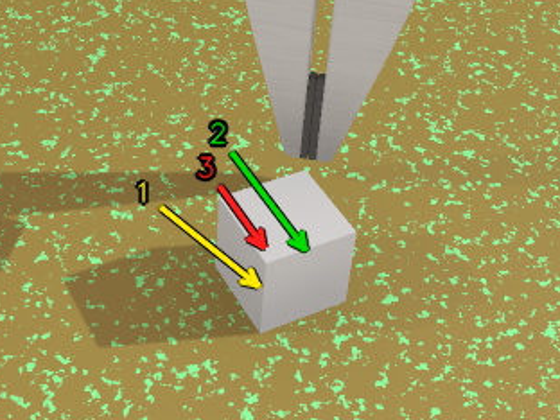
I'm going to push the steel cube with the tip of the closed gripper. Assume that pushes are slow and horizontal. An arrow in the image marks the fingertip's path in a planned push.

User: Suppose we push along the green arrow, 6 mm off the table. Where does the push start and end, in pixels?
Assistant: From (232, 154) to (304, 248)

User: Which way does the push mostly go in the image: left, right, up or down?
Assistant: down

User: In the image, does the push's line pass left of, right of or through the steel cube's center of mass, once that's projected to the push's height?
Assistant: Right of it

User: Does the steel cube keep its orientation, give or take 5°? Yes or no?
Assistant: No
